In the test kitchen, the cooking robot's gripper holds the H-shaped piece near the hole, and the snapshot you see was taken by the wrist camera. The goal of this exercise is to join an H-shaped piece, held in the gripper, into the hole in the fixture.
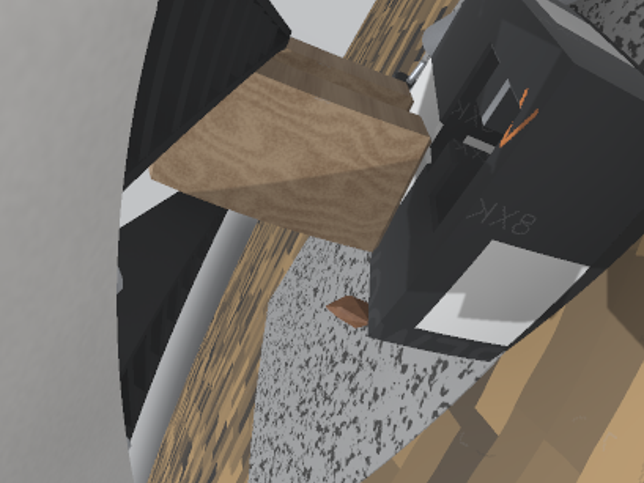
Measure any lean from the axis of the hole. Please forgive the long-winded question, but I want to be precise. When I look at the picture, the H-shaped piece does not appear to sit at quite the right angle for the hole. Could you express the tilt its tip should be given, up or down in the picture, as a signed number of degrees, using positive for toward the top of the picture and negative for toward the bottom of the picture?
-4°
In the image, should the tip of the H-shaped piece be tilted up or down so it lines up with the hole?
down
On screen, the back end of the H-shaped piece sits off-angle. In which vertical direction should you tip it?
Up
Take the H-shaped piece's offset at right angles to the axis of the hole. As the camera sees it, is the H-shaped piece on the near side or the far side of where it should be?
the far side
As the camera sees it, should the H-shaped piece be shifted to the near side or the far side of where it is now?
the near side
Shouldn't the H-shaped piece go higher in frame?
Yes
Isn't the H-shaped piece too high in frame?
No
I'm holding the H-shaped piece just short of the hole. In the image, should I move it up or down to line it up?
up
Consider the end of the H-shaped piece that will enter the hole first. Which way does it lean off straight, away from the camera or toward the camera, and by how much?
Away from the camera, 4°
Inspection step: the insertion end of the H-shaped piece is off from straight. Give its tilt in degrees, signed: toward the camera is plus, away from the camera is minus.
-4°
